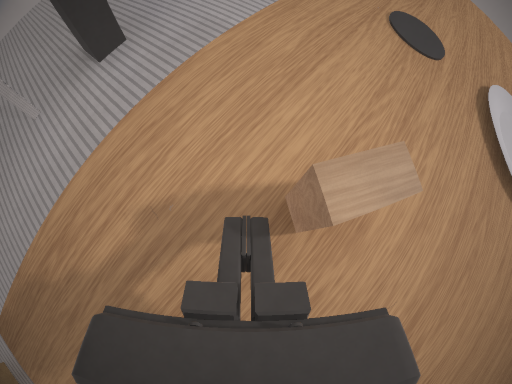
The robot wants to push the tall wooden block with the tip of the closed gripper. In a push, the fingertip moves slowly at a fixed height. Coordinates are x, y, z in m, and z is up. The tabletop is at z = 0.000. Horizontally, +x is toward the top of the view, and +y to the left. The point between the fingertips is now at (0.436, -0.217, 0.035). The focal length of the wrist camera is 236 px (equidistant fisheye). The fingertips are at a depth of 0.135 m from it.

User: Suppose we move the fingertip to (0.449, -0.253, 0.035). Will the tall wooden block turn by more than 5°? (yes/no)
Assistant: no

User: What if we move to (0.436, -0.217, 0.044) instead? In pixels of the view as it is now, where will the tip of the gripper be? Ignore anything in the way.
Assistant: (246, 222)

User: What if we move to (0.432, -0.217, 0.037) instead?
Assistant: (246, 231)

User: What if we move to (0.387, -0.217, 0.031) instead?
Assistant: (246, 304)

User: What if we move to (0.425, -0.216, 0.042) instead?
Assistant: (243, 243)
